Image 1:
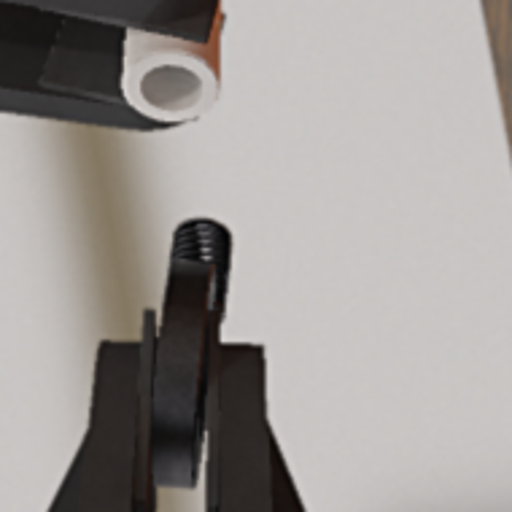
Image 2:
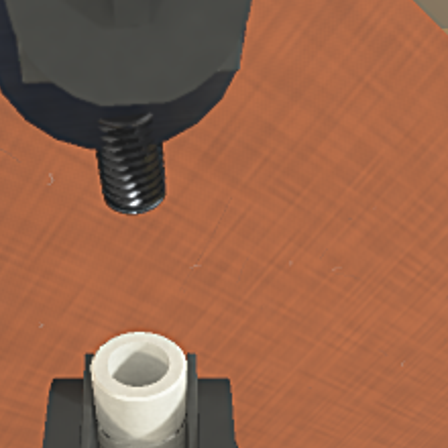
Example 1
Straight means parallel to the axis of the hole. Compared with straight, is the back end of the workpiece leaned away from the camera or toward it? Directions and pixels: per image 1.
Toward the camera

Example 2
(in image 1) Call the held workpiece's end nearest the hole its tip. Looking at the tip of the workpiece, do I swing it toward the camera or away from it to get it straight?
Toward

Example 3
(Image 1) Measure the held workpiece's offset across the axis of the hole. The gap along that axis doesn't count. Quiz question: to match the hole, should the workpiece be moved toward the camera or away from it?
Toward it

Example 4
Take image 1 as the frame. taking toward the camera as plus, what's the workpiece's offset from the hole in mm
-0.7 mm

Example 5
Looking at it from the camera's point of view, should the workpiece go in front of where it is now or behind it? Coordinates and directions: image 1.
front

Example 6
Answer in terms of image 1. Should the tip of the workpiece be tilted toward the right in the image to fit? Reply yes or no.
no

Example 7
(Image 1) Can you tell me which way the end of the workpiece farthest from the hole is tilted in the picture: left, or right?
Left

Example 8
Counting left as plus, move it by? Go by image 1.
4.9 mm
